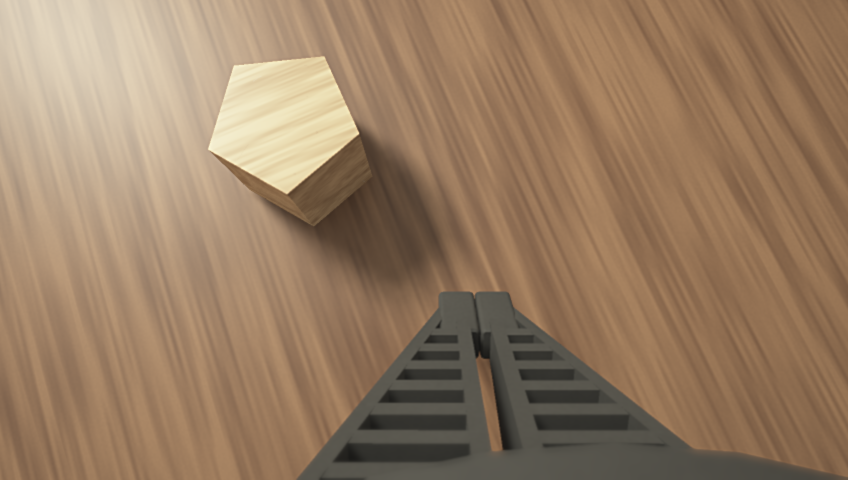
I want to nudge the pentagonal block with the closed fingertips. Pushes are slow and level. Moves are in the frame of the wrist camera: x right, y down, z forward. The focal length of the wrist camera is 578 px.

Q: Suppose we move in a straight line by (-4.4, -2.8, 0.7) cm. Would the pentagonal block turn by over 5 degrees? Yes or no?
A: Yes

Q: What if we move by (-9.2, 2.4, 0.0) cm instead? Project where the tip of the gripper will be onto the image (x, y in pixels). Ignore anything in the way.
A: (88, 406)

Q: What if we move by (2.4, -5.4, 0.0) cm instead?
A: (575, 76)

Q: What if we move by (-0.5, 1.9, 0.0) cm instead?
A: (454, 383)

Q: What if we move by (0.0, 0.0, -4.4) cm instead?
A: (497, 335)

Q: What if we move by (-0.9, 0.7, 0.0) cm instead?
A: (435, 332)
